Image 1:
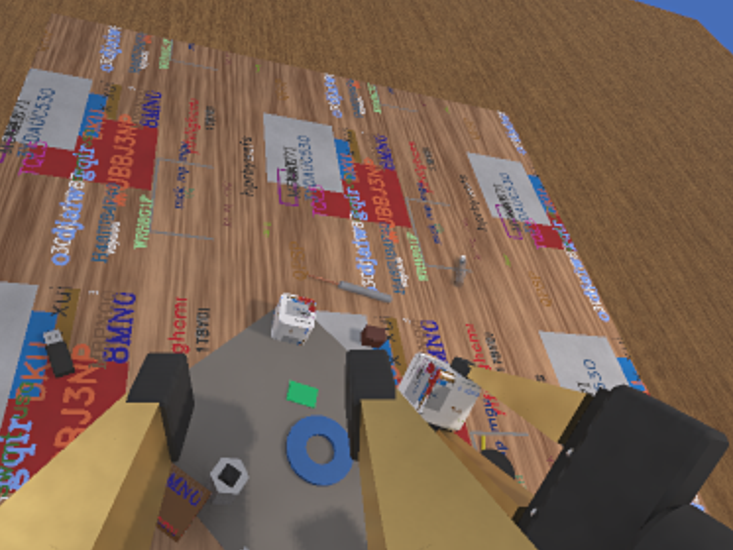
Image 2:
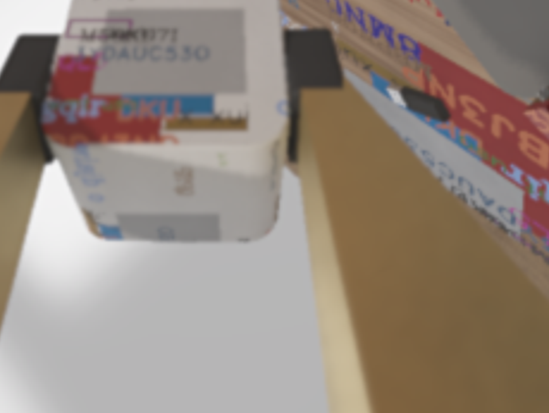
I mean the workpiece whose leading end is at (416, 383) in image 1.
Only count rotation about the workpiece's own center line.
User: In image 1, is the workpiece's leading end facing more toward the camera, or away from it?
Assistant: toward

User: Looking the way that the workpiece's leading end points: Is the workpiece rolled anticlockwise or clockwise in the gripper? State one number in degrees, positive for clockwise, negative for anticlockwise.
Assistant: +1

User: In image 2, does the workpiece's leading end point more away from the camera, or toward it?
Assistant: away
